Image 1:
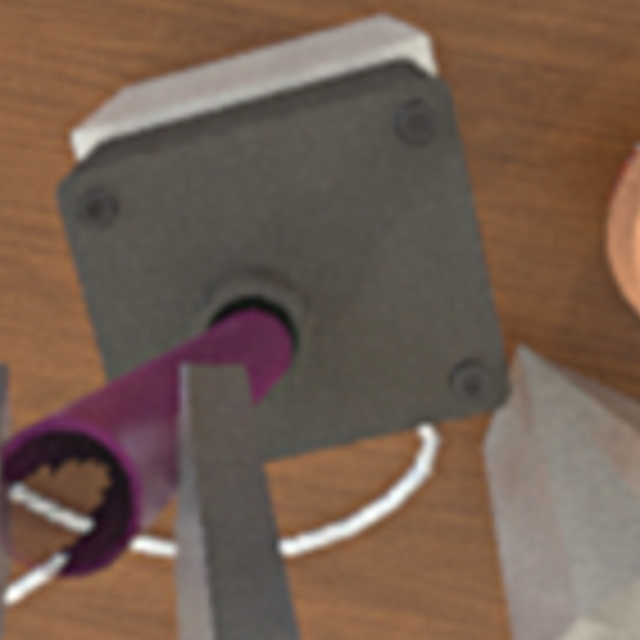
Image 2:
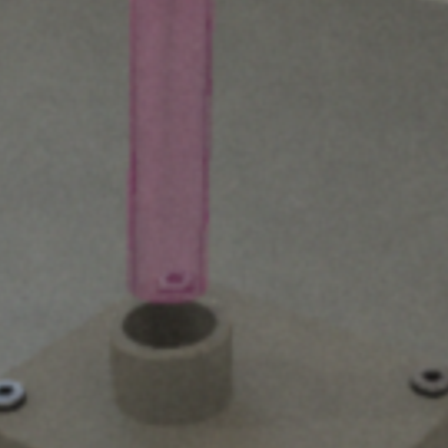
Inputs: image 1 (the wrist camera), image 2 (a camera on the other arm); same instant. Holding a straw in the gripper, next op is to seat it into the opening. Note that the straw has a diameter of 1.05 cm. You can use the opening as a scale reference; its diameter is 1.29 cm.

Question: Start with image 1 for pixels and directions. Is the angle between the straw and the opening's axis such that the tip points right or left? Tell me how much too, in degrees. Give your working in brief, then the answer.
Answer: Tip at [252, 351]
50 mm back along its center line: [200, 391]
If it were straight, that would be at [246, 463]
The difference has a component of 48.7 px left
At about 9.7 px/mm, that's 48.7 / 9.7 = 5.0 mm
Its back end leans asin(5.0 / 50) = 6° that way, so its tip points right
So: 6 degrees right
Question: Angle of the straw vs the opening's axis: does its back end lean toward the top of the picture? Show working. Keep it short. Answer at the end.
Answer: Tip at [252, 351]
50 mm back along its center line: [200, 391]
If it were straight, that would be at [246, 463]
The difference has a component of 67.7 px toward the top of the picture
At about 9.28 px/mm, that's 67.7 / 9.28 = 7.3 mm
Its back end leans asin(7.3 / 50) = 8° that way, so its tip points toward the bottom of the picture
So: yes
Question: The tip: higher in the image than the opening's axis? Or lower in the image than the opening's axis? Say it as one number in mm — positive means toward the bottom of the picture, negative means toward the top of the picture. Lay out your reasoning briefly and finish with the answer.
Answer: Tip at [252, 351], opening at [251, 341]
Gap along the axis ≈ 5.6 mm
Pushed straight in, it lands at [252, 341]
Its miss has a component of 0.5 px toward the bottom of the picture
Scale that way ≈ 7.14 px/mm
Offset = 0.5 / 7.14 = 0.1 mm
So: 0.1
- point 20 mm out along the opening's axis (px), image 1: [250, 377]
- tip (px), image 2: [167, 288]
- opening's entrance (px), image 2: [169, 323]
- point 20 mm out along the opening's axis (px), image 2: [161, 193]
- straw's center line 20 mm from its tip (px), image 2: [169, 145]
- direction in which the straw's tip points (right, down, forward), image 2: [0.00, 0.93, 0.36]
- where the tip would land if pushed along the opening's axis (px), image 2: [169, 323]
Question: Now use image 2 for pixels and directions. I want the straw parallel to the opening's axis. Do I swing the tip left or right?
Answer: right
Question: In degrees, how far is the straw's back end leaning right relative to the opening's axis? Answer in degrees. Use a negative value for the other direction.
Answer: 4
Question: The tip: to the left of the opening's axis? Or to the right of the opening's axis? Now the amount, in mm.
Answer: 0.0 mm
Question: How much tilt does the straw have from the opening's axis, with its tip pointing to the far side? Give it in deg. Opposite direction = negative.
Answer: -9
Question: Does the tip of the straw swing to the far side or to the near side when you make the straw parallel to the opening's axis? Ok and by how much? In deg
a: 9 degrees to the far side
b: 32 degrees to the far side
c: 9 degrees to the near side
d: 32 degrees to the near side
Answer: a
